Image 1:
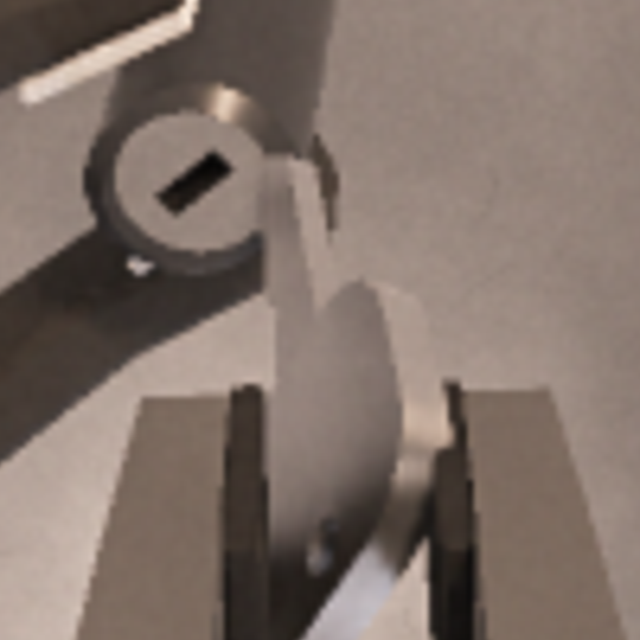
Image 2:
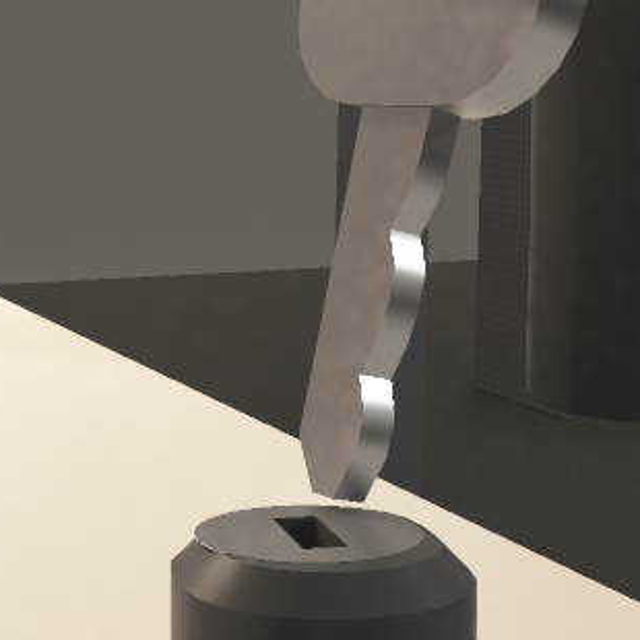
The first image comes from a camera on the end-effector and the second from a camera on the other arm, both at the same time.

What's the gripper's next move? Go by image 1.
Tilt the held key's tail end 13° left and 3° to the near side, pivoting on its tip. Roll it 21° clockwise, as seen from its tail end. Shift the held key 6.2 mm left and 3.0 mm to the far side. Then push it straight in.
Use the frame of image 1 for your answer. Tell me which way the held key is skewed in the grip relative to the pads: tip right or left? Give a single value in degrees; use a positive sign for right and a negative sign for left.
-7
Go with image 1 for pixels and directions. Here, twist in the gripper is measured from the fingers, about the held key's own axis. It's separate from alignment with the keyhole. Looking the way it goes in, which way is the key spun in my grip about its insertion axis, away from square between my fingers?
Clockwise
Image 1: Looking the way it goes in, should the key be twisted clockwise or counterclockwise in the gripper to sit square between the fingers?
It should be twisted counterclockwise in the gripper.
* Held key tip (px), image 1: [278, 171]
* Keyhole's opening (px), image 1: [194, 183]
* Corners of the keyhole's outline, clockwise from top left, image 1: [152, 196], [214, 147], [236, 169], [174, 217]
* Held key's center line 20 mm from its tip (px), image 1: [307, 334]
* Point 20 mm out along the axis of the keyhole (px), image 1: [157, 324]
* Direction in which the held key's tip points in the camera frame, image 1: [-0.06, -0.59, 0.80]
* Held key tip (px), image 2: [337, 497]
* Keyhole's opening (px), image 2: [309, 532]
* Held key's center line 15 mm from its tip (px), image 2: [385, 248]
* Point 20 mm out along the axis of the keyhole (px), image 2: [313, 171]
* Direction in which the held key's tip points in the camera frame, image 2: [-0.19, 0.98, -0.09]
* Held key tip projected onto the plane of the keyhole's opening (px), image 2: [337, 504]
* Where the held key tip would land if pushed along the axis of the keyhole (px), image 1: [278, 168]
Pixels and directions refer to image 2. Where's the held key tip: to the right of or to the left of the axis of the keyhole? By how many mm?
1.6 mm right
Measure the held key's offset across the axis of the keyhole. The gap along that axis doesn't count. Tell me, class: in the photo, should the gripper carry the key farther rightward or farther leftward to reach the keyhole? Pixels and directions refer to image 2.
It should carry it farther leftward.
